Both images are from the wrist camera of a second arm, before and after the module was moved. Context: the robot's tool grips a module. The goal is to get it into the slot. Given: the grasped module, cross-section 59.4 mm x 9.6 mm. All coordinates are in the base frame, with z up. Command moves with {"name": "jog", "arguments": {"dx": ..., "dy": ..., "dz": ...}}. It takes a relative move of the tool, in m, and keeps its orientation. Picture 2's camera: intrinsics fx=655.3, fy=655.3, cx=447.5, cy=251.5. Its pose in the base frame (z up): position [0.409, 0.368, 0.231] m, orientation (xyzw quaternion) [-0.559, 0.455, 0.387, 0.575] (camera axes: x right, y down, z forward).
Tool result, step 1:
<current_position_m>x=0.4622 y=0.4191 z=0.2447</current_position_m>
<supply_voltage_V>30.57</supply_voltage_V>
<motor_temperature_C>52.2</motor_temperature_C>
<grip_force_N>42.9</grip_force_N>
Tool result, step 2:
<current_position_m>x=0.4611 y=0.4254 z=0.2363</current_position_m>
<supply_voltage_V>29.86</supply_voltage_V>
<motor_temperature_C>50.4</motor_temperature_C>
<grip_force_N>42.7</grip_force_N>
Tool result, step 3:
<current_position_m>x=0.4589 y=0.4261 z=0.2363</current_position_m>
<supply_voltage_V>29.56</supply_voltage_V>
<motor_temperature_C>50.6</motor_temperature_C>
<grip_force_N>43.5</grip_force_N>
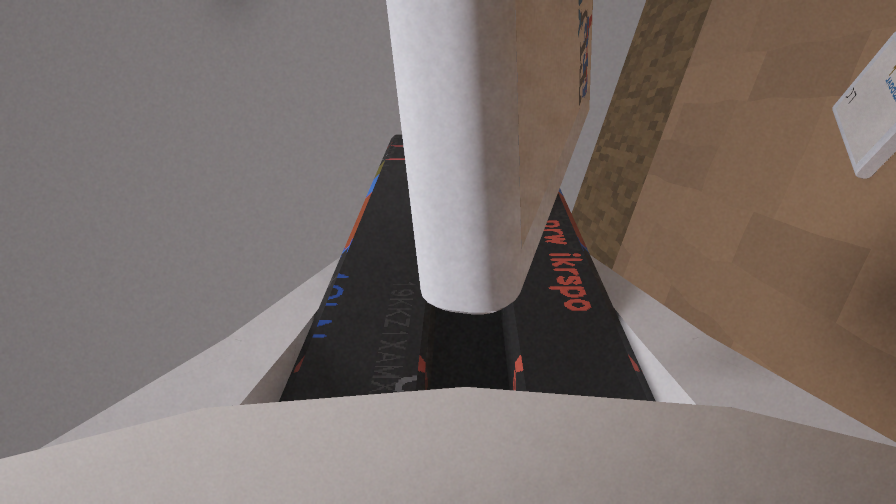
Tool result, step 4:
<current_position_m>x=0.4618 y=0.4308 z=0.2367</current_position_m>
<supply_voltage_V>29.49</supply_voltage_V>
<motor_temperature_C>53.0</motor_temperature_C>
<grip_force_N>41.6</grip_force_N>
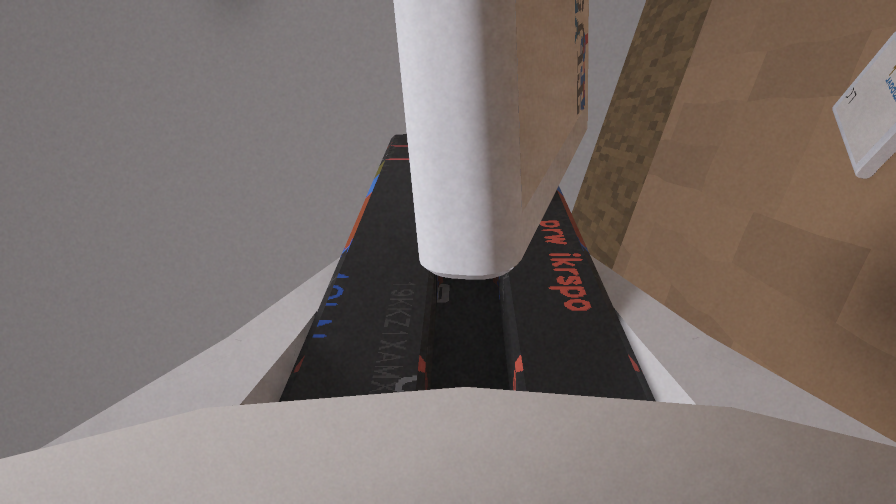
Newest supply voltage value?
29.49 V
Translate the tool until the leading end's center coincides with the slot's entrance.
{"name": "jog", "arguments": {"dx": -0.0165, "dy": 0.0173, "dz": 0.0009}}
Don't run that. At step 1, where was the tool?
x=0.4622 y=0.4191 z=0.2447
